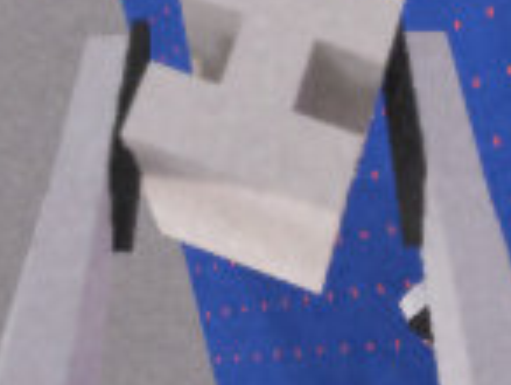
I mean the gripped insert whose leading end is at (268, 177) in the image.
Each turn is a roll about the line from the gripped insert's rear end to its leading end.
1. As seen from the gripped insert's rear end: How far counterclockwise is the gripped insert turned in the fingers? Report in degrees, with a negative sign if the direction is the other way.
-20
